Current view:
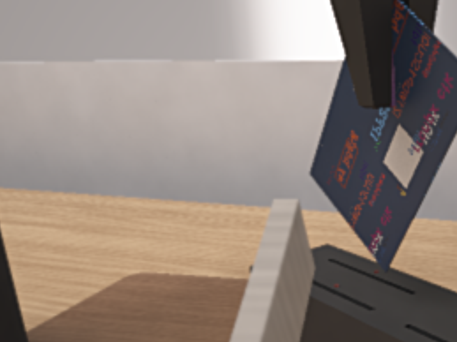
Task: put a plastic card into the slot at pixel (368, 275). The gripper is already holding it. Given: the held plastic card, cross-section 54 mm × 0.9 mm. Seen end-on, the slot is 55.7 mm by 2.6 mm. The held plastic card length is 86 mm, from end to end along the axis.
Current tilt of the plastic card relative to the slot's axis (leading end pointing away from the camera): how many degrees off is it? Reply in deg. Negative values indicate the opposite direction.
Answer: 31
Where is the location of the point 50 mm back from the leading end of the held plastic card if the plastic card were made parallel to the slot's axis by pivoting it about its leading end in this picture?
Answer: (338, 87)
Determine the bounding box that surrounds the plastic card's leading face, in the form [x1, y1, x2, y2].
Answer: [310, 176, 385, 270]
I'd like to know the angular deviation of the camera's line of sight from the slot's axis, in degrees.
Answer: 69°
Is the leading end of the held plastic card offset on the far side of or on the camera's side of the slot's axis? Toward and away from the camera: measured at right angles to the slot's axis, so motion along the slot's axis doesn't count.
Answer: Camera's side
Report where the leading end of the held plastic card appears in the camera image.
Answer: (346, 221)
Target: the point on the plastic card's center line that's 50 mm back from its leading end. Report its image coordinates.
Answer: (385, 120)
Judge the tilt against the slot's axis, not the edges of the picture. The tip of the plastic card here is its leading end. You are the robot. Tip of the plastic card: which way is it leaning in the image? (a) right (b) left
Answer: b
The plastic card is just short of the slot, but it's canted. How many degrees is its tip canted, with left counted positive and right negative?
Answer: +18°
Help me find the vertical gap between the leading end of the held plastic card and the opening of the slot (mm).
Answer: 26 mm
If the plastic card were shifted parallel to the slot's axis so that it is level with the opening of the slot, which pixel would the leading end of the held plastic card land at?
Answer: (350, 284)
